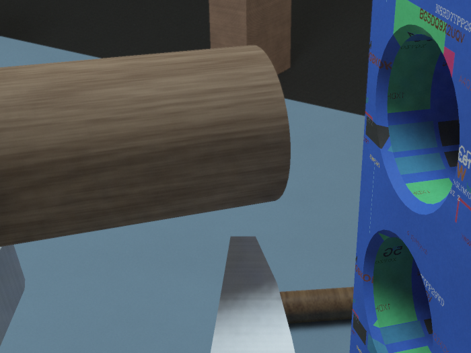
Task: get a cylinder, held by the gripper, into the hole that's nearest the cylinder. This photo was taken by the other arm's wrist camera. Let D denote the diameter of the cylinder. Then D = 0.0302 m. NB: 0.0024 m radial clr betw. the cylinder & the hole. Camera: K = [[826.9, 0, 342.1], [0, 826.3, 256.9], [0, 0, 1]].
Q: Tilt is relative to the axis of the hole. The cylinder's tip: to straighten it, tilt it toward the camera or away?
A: Toward, by 3°.
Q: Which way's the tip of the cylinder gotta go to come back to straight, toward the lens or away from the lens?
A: Toward
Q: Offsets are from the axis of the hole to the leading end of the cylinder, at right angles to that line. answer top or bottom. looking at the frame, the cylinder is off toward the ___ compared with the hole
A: top
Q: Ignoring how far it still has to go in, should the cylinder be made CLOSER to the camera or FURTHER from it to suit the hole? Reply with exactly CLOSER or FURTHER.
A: CLOSER
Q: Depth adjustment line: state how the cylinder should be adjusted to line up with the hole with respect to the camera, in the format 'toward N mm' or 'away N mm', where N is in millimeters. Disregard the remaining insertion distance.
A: toward 0.9 mm
